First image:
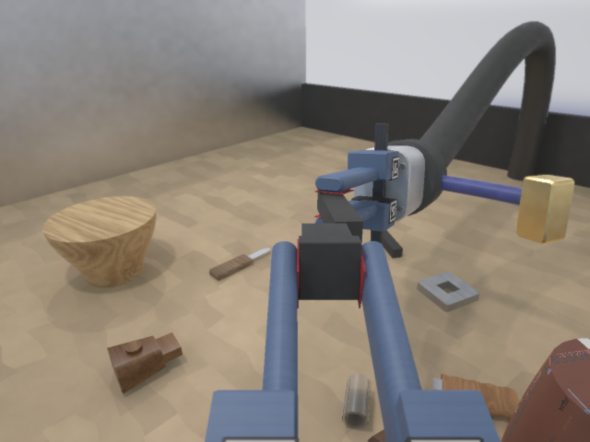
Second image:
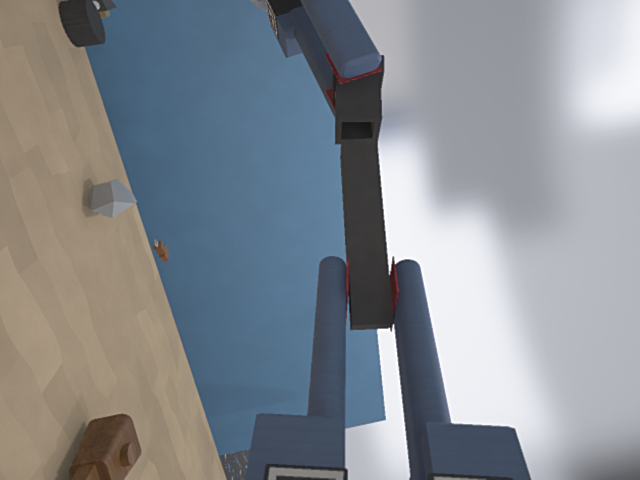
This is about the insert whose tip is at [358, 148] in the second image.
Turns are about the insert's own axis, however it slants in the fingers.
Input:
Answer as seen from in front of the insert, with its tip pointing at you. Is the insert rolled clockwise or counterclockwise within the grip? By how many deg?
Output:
0°
